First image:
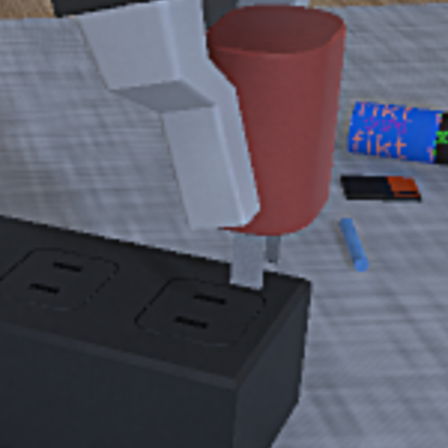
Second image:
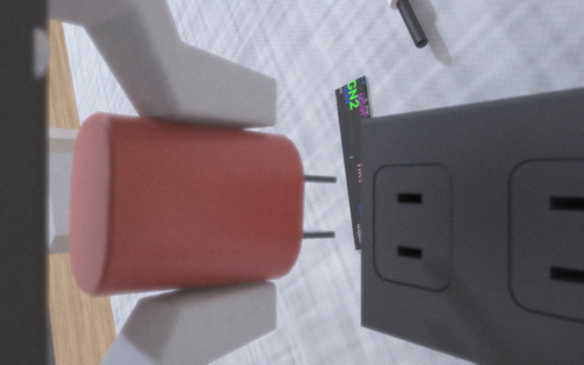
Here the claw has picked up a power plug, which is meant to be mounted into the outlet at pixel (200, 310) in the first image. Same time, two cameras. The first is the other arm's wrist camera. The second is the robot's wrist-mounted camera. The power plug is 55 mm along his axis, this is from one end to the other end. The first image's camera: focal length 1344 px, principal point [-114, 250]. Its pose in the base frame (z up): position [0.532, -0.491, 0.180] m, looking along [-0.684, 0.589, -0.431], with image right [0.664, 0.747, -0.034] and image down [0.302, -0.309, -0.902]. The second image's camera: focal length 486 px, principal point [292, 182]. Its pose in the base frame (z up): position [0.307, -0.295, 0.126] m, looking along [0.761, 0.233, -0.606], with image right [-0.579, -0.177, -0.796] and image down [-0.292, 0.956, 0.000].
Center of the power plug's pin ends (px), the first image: [255, 273]
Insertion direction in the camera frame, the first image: [0.03, 0.90, 0.43]
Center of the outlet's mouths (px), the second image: [409, 225]
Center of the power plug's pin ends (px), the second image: [327, 206]
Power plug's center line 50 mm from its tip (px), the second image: [114, 203]
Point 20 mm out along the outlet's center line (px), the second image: [347, 230]
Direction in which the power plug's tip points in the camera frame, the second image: [0.79, 0.04, 0.61]
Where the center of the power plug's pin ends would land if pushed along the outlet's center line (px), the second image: [369, 205]
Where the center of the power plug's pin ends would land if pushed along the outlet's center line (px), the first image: [250, 331]

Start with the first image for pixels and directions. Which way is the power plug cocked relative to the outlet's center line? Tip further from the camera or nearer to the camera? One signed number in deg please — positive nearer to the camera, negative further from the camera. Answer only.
-2

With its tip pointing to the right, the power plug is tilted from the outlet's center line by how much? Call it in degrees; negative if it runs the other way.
+1

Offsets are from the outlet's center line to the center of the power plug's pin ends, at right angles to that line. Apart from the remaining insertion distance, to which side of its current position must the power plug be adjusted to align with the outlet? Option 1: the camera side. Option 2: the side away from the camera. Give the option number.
2

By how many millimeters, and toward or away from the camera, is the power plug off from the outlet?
7.7 mm toward the camera.

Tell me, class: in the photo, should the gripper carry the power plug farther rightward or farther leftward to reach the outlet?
It should carry it farther leftward.

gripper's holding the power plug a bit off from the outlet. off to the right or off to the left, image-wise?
to the right
